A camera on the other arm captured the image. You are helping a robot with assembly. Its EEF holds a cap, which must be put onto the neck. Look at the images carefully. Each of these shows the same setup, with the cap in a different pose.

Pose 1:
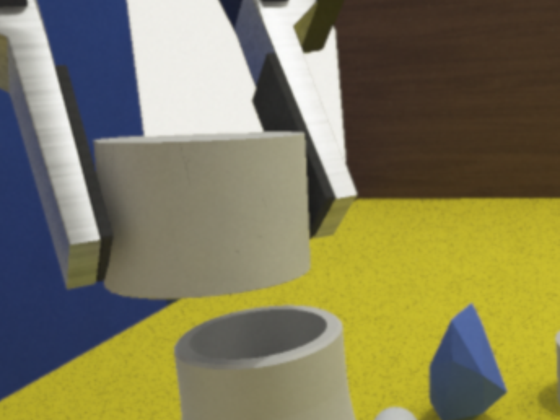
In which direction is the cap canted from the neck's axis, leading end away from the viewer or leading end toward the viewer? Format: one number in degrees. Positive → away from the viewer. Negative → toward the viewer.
-4
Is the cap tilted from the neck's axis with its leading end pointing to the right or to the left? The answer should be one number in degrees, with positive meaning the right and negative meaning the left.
-3
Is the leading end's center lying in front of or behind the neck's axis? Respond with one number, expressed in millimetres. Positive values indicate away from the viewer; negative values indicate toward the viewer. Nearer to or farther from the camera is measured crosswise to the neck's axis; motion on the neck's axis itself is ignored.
-3
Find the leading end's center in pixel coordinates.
[211, 274]
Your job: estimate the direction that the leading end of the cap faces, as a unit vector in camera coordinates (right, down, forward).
[0.03, 0.99, 0.10]

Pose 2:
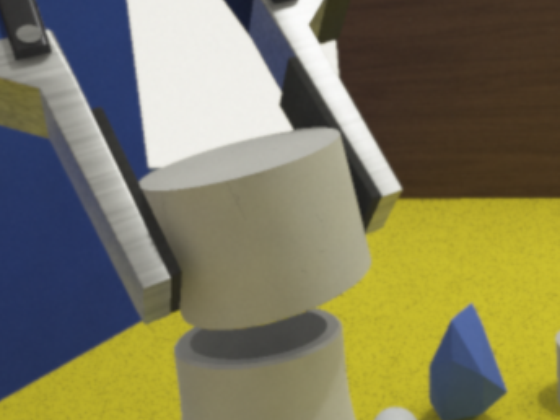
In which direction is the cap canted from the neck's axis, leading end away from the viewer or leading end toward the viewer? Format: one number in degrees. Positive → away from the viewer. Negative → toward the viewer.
3
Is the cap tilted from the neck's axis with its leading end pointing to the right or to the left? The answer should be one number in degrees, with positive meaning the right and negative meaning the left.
10
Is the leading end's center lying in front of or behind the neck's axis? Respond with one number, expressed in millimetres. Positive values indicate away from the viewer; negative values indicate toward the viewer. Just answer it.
-3
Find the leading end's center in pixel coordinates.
[278, 283]
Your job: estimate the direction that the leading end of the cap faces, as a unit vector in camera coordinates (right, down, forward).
[0.20, 0.94, 0.26]

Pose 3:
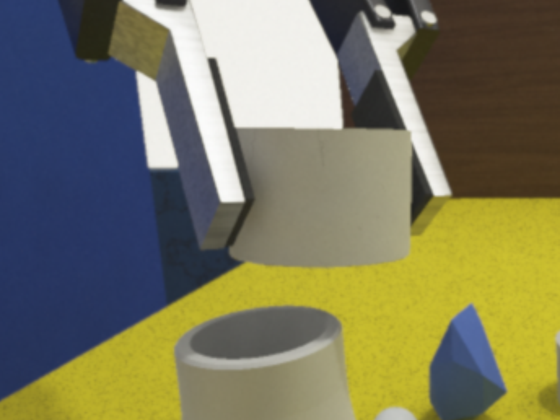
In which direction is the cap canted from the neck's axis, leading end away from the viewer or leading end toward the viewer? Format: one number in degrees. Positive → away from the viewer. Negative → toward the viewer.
-6
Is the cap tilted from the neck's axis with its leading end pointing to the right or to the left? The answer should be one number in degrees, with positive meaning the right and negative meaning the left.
-6
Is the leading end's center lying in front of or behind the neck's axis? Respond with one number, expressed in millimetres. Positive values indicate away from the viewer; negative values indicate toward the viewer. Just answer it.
10
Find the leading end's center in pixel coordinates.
[321, 253]
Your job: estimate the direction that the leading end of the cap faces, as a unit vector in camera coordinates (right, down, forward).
[-0.02, 1.00, 0.06]
